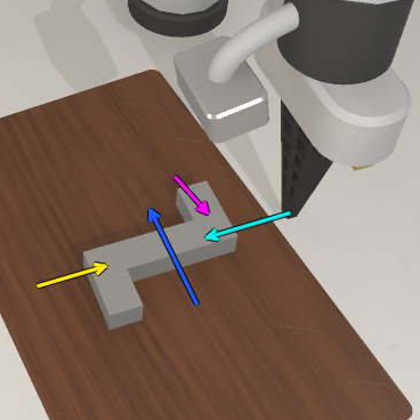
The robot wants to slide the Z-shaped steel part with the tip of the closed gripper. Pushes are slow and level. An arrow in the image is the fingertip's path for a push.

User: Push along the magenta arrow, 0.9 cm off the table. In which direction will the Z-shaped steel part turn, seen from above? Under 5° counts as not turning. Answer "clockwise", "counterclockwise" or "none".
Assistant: clockwise
